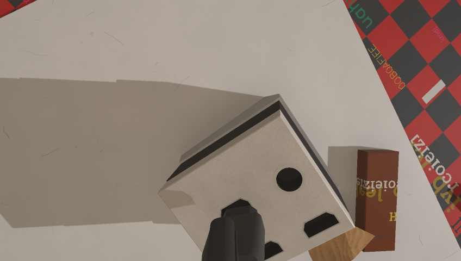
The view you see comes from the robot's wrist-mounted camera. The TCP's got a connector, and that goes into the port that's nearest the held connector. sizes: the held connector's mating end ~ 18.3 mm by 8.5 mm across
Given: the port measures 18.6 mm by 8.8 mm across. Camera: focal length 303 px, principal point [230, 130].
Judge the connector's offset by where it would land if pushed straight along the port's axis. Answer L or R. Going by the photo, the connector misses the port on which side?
R

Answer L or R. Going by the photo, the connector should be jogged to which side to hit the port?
L

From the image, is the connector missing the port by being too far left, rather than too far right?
No

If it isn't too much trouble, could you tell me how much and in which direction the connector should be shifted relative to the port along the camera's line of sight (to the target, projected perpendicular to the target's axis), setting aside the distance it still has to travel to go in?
3.4 mm away from the camera

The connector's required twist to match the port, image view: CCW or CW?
CCW

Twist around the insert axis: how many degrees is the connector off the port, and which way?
20°, clockwise
